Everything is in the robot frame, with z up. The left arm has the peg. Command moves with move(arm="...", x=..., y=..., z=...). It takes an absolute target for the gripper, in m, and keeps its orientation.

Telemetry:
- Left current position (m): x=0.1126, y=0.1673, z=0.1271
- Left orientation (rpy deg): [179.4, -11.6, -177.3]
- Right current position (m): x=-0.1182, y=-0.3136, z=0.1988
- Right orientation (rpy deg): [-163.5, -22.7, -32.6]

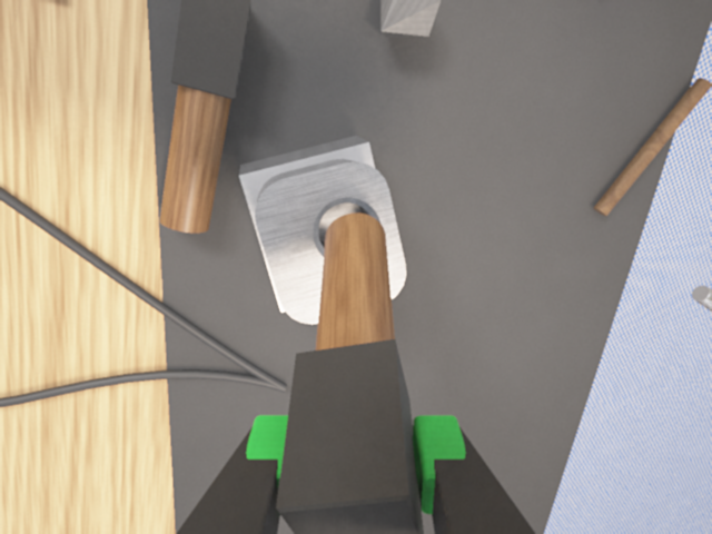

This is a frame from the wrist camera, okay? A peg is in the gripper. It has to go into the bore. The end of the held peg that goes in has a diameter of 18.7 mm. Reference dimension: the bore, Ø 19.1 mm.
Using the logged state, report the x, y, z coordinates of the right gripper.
x=-0.1182, y=-0.3136, z=0.1988
